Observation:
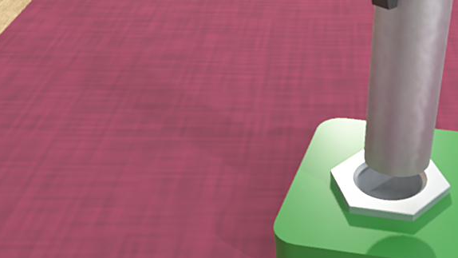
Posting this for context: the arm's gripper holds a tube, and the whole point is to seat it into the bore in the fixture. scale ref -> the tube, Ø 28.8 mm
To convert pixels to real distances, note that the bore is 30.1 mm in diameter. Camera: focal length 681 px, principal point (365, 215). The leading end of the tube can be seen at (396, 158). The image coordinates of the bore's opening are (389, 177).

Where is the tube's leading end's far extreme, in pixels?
(397, 142)
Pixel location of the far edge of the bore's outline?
(391, 158)
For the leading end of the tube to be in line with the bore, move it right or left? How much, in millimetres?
2 mm left
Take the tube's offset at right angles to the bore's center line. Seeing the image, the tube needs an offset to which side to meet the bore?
The left
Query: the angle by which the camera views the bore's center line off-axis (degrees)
54
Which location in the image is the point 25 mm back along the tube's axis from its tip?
(402, 106)
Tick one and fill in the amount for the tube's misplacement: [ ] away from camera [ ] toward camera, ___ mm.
Toward camera, 7 mm
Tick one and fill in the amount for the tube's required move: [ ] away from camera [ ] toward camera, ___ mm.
Away from camera, 7 mm
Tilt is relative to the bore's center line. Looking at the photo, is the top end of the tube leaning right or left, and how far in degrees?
Right, 2°
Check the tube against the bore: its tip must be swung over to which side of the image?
Right
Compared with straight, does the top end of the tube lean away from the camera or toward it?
away
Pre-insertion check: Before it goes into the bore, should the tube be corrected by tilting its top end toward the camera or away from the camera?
Its top end should be tilted 3° toward the camera.
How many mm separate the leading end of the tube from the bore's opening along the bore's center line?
15 mm
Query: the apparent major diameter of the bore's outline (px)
66
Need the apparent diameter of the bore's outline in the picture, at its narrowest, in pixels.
39
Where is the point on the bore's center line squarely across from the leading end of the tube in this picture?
(391, 149)
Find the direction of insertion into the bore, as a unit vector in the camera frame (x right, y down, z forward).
[-0.02, 0.77, 0.63]
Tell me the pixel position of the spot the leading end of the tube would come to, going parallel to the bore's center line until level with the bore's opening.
(394, 186)
